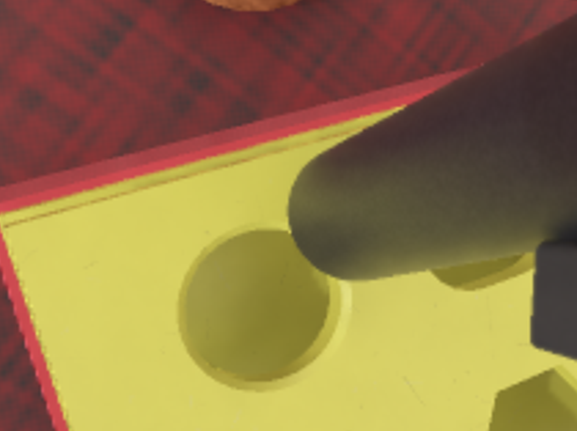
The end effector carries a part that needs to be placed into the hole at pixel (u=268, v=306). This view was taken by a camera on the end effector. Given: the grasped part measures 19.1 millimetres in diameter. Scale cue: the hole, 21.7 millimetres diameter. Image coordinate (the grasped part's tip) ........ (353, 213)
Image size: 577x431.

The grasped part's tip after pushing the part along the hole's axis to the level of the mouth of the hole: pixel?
(339, 211)
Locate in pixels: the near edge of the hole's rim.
(190, 285)
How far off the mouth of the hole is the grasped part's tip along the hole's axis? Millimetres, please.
6.3 mm
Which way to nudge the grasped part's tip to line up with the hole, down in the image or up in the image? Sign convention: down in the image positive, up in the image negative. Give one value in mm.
15.6
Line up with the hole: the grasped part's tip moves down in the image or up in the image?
Down
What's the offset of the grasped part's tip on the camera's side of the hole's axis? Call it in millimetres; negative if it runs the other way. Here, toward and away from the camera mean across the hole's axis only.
-5.4
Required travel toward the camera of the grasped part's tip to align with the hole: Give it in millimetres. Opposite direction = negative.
5.4
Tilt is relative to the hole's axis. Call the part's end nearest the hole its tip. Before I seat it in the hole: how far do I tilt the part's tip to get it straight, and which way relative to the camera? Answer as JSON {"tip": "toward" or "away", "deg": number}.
{"tip": "toward", "deg": 3}
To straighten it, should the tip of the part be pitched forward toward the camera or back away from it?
The tip should be pitched forward toward the camera.
